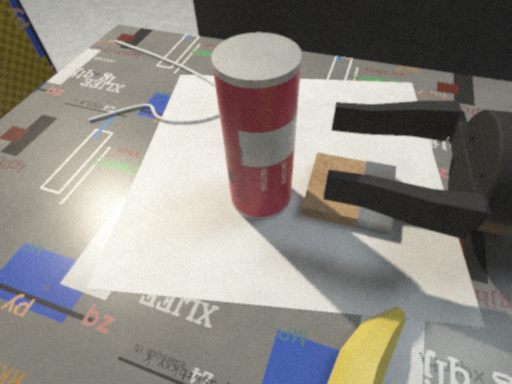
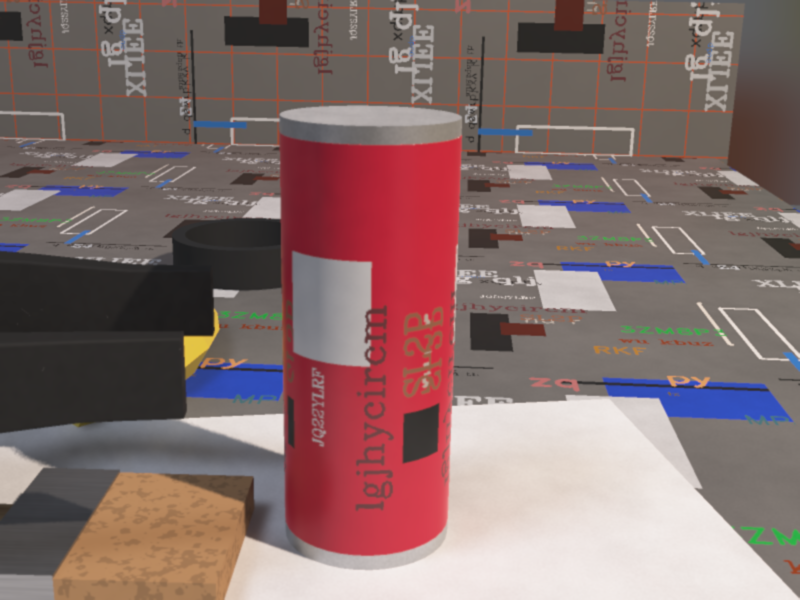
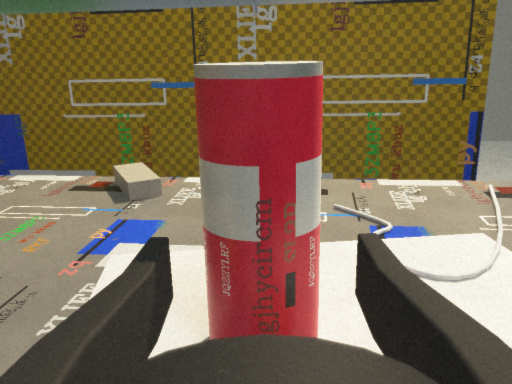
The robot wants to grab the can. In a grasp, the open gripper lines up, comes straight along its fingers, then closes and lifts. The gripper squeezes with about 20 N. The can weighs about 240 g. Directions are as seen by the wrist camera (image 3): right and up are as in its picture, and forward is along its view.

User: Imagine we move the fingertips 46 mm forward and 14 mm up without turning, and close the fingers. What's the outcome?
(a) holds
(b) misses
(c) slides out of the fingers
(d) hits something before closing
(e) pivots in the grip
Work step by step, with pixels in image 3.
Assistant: Open fingertips: (190, 220) and (334, 217)
Their height above the table: 67 mm
Way in: clear.
The fingers overlap it by 23 mm from their tips.
Width at the pads: 51 mm
Once gripped, the pads press on it about 5° from head-on.
Weight: about 240 g
Center of mass: (261, 216)
The pads can hold that.
Answer: a

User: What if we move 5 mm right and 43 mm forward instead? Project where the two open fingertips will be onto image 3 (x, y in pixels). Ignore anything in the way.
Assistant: (200, 252) and (346, 249)

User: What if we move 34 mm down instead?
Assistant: (171, 365) and (356, 362)
